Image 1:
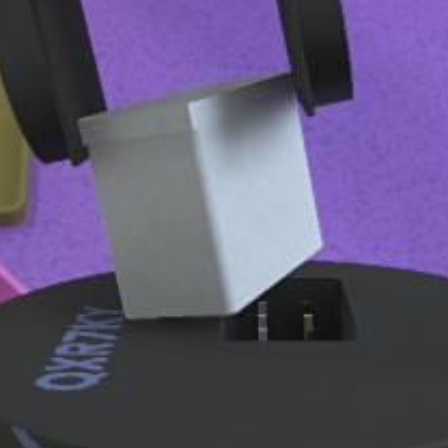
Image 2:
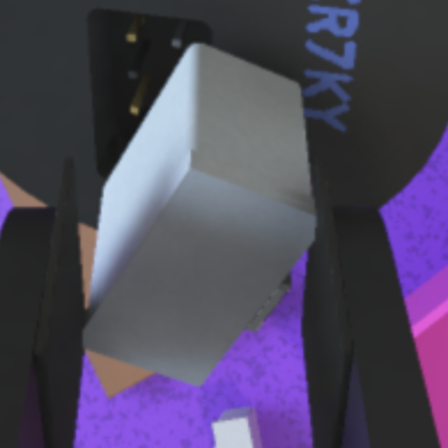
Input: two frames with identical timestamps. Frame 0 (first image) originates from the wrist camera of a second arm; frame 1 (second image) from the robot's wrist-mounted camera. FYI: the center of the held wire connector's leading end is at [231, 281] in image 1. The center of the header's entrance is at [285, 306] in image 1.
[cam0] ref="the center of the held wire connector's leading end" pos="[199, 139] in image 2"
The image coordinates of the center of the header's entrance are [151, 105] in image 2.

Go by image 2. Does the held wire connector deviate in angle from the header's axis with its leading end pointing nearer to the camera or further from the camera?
further

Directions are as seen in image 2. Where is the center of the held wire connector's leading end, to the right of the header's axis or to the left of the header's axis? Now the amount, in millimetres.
5 mm right

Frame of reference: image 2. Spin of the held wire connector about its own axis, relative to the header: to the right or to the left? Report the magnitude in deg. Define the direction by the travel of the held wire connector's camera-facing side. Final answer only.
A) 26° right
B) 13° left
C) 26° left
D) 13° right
A

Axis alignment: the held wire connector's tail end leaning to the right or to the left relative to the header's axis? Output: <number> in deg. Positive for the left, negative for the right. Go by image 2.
-10

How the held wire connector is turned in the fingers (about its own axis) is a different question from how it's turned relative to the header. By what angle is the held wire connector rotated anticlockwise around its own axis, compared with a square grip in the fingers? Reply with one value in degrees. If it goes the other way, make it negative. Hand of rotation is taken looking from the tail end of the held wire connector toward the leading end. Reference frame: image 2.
-26
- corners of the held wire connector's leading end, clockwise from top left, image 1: [121, 322], [228, 254], [326, 246], [234, 317]
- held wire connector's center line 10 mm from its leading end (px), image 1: [209, 174]
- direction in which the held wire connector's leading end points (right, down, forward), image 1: [0.18, 0.96, 0.20]
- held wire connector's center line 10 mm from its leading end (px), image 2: [197, 218]
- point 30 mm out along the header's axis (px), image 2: [43, 376]
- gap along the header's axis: 2 mm
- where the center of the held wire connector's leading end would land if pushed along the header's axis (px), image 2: [203, 126]
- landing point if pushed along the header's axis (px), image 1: [231, 301]
